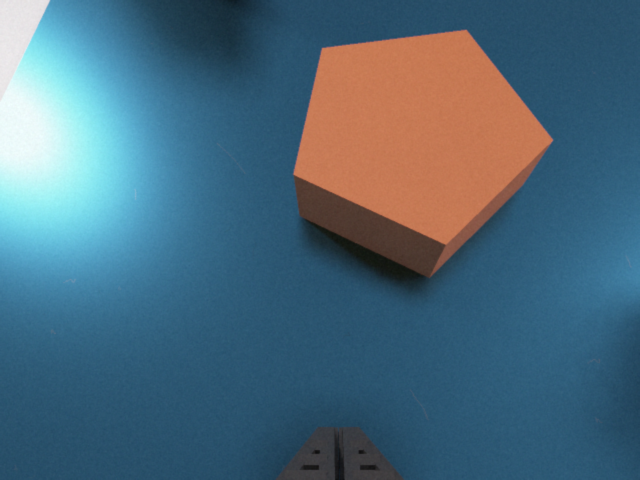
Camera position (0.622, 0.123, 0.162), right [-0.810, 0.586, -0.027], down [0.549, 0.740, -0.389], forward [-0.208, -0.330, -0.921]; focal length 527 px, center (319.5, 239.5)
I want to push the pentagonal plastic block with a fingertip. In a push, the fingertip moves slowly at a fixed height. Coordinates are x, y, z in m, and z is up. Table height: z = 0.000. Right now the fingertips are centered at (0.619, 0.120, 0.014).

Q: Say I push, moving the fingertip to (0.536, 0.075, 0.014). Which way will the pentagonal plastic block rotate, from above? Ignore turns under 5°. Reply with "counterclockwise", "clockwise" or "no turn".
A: counterclockwise

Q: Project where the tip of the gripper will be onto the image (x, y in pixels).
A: (461, 163)

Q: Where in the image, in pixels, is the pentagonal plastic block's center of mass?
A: (409, 147)

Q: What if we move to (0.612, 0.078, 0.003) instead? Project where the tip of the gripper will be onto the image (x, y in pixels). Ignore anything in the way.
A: (277, 315)
